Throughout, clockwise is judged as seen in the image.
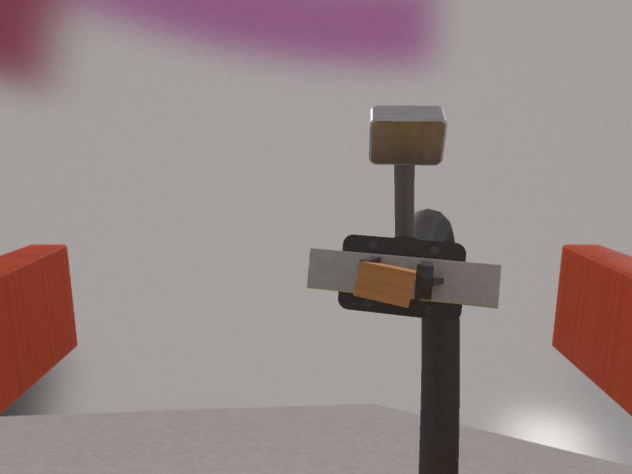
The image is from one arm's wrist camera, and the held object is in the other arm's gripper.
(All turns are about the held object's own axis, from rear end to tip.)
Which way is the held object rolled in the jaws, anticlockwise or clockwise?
clockwise
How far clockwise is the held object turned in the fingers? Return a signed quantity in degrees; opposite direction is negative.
6.6
